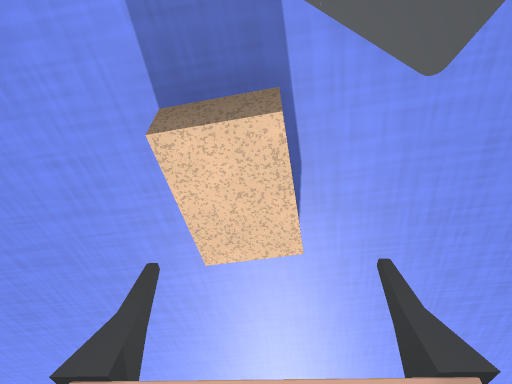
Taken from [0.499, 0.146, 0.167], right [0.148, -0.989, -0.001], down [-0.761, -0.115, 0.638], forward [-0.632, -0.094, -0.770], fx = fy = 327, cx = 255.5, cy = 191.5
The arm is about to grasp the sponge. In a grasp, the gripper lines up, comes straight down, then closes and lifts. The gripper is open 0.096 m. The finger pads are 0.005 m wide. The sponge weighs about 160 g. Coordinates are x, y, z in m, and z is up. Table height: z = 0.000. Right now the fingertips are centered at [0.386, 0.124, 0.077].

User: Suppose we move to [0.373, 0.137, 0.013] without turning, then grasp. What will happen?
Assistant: It's held firmly, and lifts cleanly.

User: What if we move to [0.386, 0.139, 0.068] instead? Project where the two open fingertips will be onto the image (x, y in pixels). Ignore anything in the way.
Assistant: [130, 246] and [340, 242]
